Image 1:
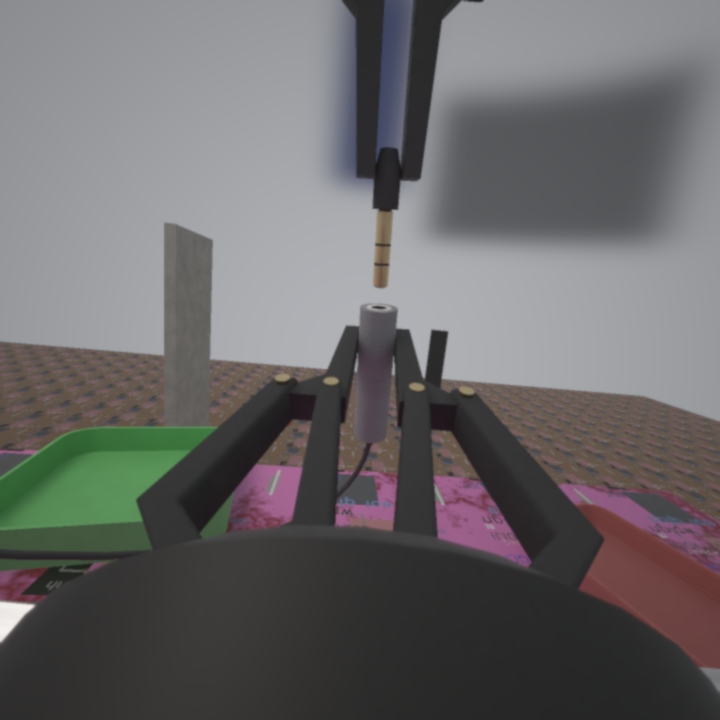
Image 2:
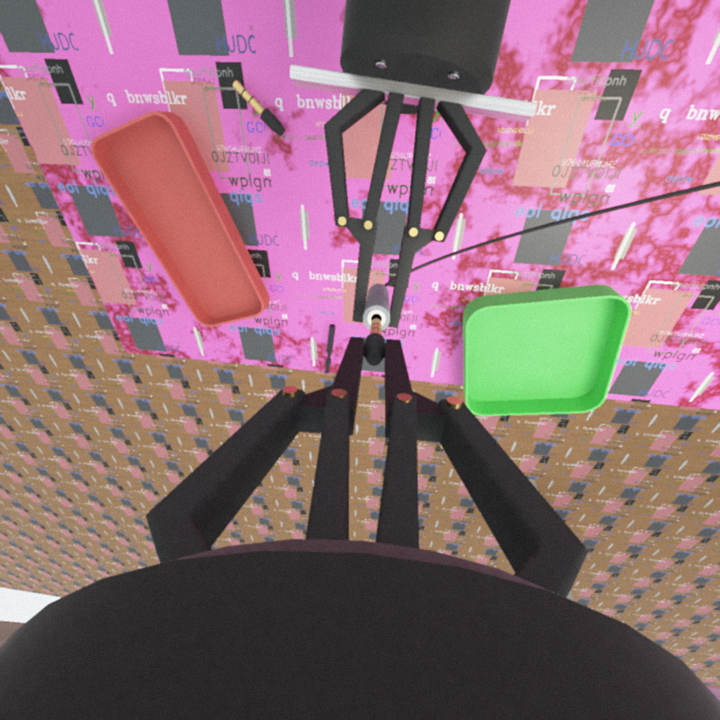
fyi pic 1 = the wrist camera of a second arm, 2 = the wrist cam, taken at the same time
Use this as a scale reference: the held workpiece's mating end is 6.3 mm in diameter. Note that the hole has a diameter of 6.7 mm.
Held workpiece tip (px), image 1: [380, 287]
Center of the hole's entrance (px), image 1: [379, 307]
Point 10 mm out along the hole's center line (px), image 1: [380, 284]
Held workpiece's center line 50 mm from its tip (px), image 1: [389, 149]
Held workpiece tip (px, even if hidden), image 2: [376, 323]
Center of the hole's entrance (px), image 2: [376, 318]
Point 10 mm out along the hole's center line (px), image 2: [376, 324]
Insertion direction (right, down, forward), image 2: [0.06, -0.40, 0.91]
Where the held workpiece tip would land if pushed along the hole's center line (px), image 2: [376, 318]
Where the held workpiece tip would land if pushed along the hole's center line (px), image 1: [378, 307]
